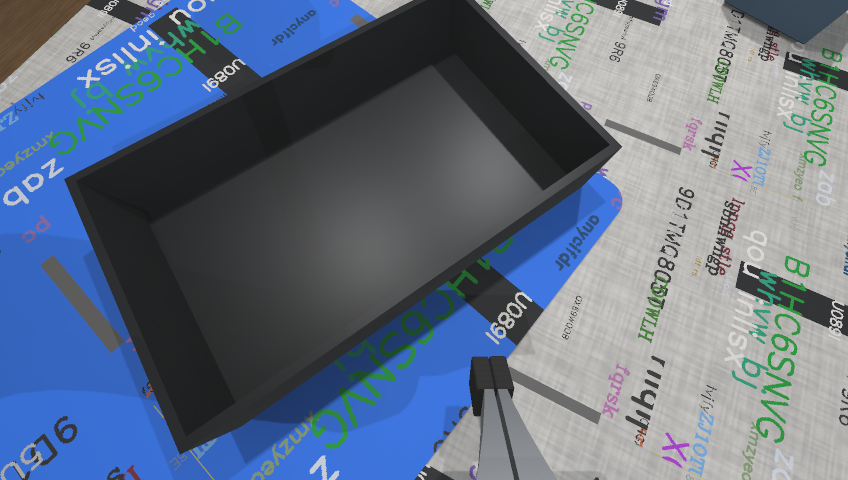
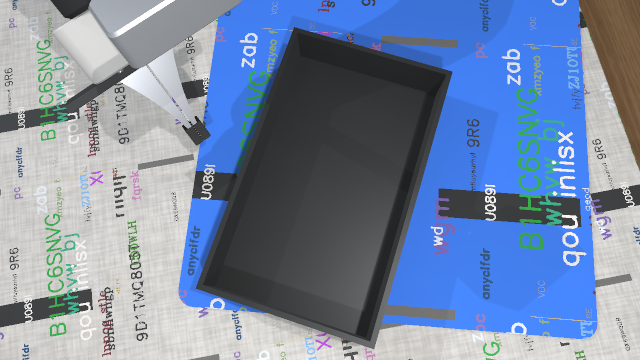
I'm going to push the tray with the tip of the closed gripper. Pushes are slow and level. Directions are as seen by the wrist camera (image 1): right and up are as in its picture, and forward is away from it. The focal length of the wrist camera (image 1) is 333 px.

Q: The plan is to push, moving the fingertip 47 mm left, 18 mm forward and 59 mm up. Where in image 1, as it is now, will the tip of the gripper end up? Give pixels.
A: (380, 230)

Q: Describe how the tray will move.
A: It slides along with almost no turn.
